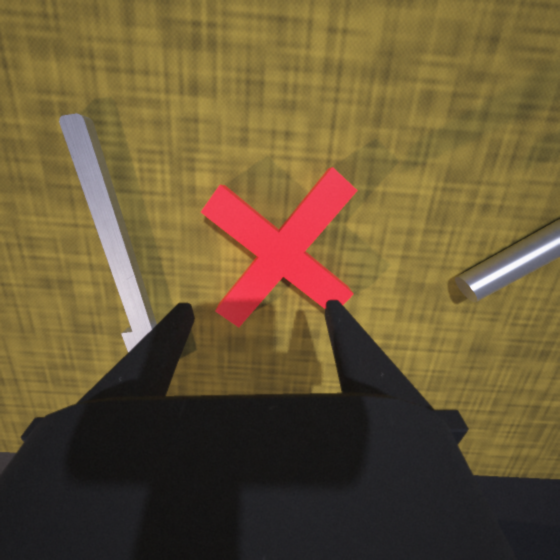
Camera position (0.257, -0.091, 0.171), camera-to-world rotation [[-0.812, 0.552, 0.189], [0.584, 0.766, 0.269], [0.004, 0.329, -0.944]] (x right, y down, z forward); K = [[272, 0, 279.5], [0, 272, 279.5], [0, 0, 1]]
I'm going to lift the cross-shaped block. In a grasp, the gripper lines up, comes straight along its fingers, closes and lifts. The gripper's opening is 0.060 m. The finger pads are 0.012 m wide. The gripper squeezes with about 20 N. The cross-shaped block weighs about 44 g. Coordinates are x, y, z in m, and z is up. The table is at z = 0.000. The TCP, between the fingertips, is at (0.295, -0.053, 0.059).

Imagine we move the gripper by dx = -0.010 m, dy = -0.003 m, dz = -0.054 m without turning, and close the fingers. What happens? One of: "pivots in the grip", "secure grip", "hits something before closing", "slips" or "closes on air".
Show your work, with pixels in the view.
Open fingertips: (226, 261) and (321, 259)
Their height above the table: 0.005 m
Way in: a finger hits the cross-shaped block at (328, 274).
Answer: hits something before closing
